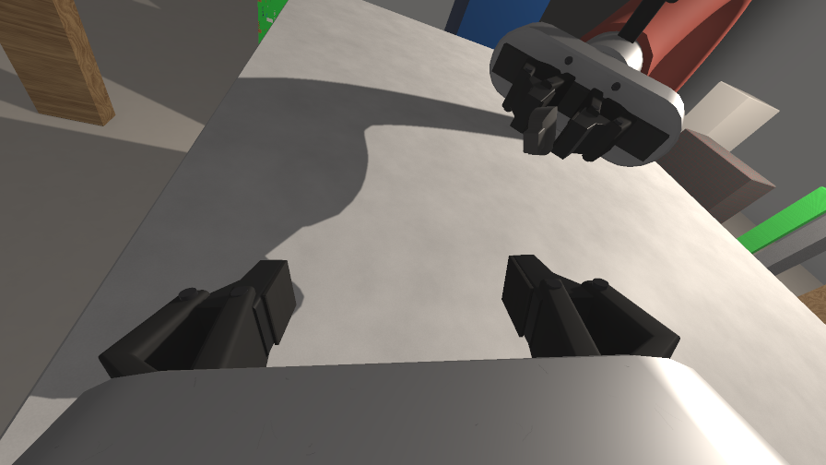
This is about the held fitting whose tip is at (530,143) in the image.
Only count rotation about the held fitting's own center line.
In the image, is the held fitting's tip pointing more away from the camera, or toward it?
Toward
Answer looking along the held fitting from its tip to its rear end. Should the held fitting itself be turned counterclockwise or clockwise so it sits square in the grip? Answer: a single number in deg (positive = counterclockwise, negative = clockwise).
-31
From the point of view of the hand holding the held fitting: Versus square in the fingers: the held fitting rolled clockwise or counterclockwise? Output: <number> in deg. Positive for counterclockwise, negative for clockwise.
-31
